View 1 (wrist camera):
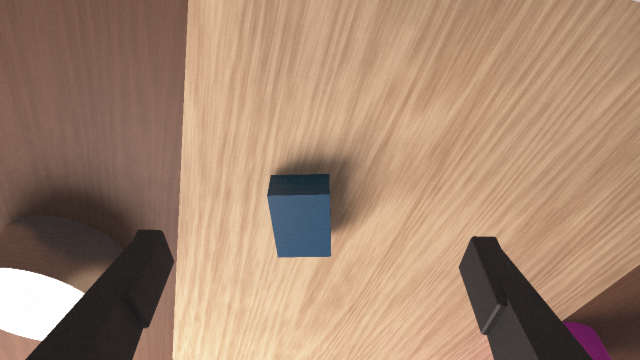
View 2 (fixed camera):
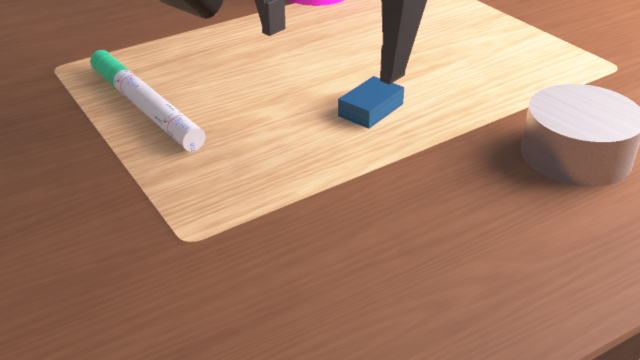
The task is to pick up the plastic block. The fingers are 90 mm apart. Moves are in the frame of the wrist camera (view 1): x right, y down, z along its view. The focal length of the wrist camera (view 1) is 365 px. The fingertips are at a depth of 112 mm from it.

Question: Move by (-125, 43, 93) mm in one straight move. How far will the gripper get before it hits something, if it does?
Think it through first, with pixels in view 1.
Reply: Path of the gripper's tip: (317, 249) to (95, 294)
Height above the table: 54 mm to 11 mm
After 84 mm, a finger hits the steel cylinder at (58, 286).
Answer: About 84 mm
